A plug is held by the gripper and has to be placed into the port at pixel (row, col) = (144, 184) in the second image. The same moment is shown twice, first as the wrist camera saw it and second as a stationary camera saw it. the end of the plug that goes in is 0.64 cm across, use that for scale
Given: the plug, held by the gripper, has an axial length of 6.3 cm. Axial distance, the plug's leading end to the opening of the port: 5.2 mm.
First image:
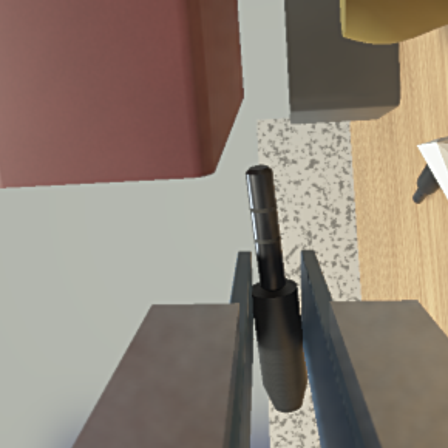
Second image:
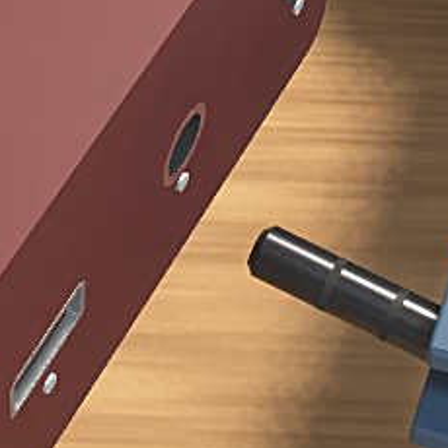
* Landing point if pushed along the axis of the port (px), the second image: (214, 227)
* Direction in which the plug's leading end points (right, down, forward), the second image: [-0.87, -0.43, 0.25]
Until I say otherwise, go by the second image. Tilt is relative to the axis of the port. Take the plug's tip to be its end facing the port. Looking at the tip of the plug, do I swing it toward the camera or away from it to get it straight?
Away
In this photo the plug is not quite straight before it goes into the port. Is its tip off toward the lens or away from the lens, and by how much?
Toward the lens, 3°
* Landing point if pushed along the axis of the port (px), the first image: (256, 144)
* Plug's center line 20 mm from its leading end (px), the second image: (419, 326)
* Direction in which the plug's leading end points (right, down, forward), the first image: [-0.12, -0.95, -0.29]
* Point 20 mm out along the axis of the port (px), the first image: (152, 219)
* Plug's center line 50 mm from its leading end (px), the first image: (282, 360)
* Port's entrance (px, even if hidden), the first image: (142, 141)
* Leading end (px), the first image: (258, 167)
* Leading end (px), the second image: (256, 246)
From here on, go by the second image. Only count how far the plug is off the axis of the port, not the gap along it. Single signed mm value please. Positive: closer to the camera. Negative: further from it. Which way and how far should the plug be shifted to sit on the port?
29.3
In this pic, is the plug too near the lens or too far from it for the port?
Too far
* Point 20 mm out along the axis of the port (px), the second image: (367, 227)
